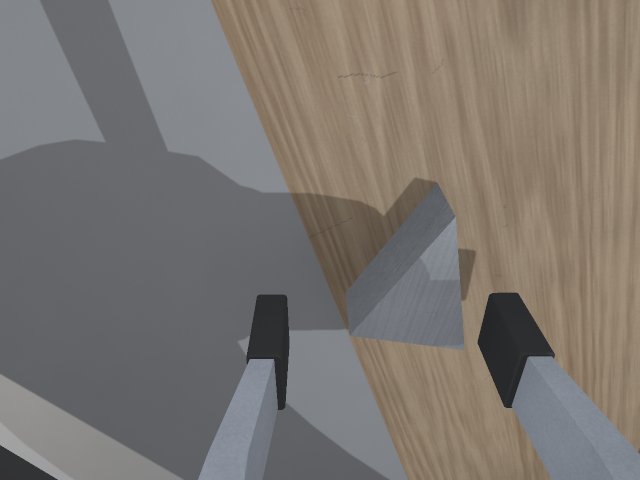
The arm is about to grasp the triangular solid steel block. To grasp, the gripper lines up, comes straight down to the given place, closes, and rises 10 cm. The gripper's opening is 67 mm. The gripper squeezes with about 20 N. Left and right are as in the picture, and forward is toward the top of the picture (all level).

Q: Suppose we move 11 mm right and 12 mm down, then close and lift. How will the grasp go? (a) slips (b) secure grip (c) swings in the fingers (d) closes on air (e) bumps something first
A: b
